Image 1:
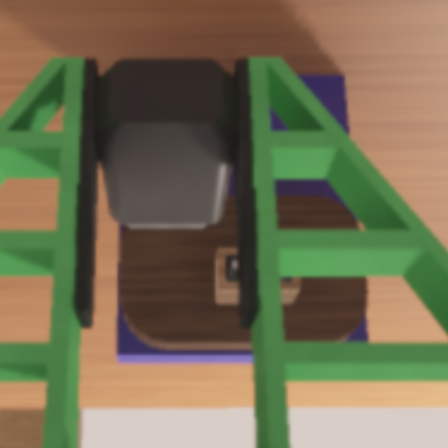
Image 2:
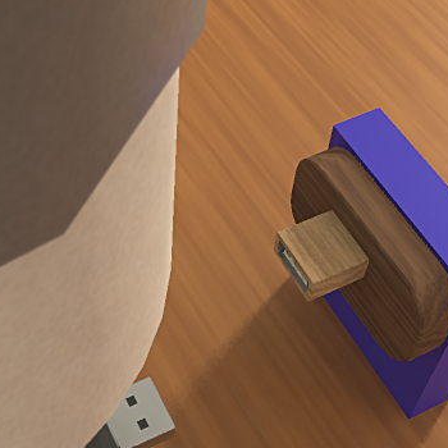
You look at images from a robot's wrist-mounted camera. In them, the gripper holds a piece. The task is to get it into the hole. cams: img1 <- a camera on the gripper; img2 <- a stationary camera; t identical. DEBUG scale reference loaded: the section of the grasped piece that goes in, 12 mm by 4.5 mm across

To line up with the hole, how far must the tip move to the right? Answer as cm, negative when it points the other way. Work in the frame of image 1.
1.70
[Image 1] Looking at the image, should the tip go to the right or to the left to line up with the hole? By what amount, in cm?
Right, 1.70 cm
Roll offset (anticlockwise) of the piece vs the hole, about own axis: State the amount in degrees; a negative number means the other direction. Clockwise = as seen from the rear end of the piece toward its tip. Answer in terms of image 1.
0
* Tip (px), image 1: [166, 212]
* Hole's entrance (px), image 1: [258, 268]
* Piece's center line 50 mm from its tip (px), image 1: [166, 96]
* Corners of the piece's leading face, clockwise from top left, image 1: [127, 198], [205, 198], [205, 227], [127, 227]
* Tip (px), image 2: [162, 405]
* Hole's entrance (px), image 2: [292, 266]
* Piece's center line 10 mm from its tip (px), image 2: [117, 425]
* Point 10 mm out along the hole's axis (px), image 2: [253, 283]
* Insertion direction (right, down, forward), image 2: [0.91, -0.33, 0.26]
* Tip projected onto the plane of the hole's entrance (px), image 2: [335, 327]
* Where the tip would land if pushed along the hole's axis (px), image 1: [168, 269]
